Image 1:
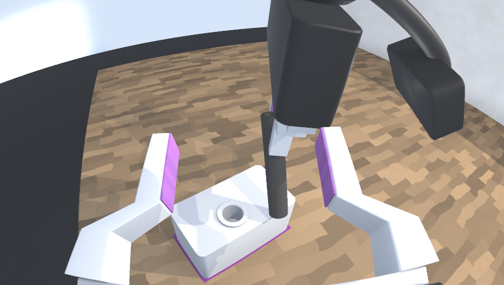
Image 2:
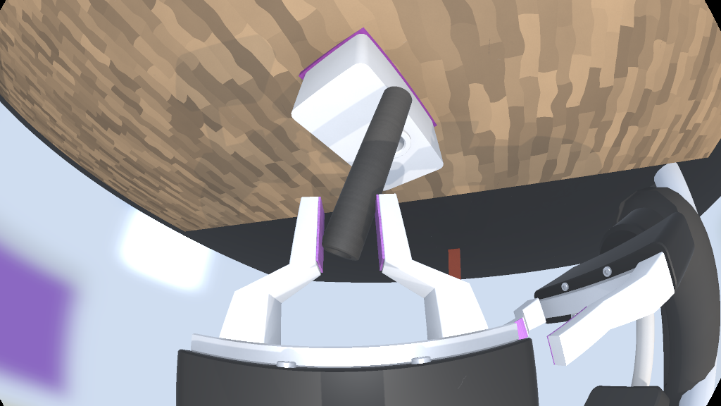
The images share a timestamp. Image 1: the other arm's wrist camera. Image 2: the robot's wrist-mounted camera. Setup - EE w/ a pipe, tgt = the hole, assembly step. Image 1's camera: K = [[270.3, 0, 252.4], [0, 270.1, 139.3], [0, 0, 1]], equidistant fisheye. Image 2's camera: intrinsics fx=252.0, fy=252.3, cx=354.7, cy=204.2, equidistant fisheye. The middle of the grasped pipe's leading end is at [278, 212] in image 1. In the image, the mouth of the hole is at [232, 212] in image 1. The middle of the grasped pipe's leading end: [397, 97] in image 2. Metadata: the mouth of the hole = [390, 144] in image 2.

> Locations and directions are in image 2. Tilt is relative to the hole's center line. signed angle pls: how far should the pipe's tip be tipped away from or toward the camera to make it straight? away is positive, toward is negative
+6°
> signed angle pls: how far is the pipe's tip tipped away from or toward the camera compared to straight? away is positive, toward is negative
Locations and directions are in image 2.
-6°
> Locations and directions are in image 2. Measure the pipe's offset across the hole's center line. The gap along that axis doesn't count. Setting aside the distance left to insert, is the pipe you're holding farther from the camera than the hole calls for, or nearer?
Nearer
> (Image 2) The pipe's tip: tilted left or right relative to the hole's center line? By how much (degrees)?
20° right
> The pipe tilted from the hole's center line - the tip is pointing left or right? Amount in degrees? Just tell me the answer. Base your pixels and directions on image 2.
20° right
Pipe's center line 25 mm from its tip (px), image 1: [276, 185]
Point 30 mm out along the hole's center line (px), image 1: [233, 188]
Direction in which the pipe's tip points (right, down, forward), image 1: [0.10, 0.92, 0.37]
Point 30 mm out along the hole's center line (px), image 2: [394, 185]
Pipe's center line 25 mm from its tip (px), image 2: [383, 134]
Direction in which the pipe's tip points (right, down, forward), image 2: [0.33, -0.88, 0.35]
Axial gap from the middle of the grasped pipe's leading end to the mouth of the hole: 2.7 mm
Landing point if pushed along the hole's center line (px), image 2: [396, 94]
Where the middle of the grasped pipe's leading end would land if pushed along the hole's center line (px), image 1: [278, 214]
